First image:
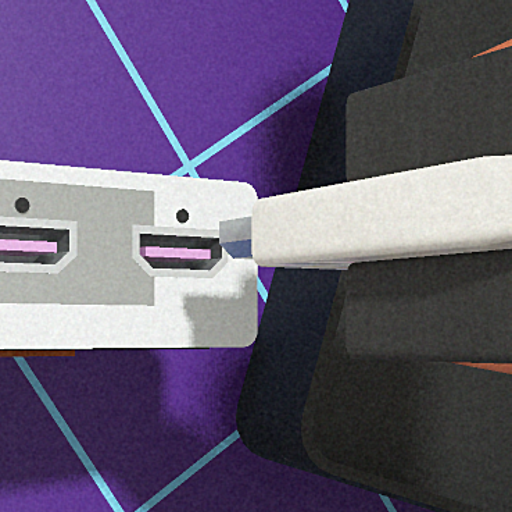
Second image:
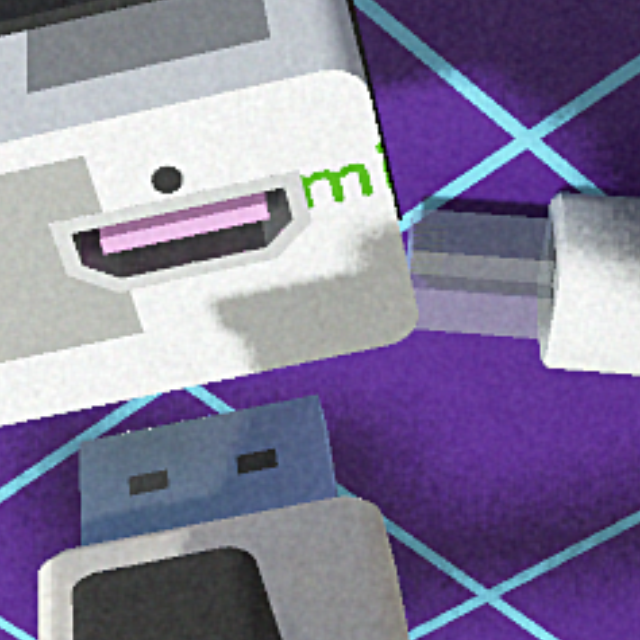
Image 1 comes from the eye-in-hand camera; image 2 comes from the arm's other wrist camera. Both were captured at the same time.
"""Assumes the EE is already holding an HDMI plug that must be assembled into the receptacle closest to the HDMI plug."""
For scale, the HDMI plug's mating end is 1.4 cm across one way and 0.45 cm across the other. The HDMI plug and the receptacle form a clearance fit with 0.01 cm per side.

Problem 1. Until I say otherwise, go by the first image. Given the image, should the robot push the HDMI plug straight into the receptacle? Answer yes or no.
Yes. It's lined up and straight, so slide it straight in.
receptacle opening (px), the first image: (181, 252)
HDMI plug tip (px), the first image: (262, 242)
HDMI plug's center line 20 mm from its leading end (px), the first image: (380, 227)
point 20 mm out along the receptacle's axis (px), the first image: (273, 240)
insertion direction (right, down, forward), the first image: [-0.47, 0.00, 0.88]
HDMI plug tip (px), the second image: (206, 441)
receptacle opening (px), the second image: (185, 236)
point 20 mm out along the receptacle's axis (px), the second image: (208, 467)
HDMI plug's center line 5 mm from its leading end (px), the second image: (212, 508)
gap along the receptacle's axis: 18 mm
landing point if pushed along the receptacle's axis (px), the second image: (185, 237)
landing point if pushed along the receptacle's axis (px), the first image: (181, 252)
